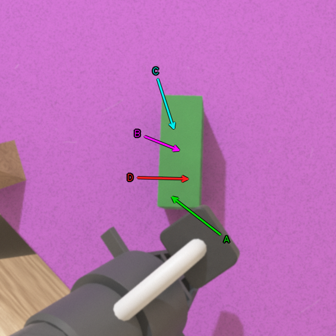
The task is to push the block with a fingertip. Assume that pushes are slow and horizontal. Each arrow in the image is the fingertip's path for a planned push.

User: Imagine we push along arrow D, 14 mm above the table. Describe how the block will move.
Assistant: It slides, and turns counterclockwise by about 30° (seen from above).
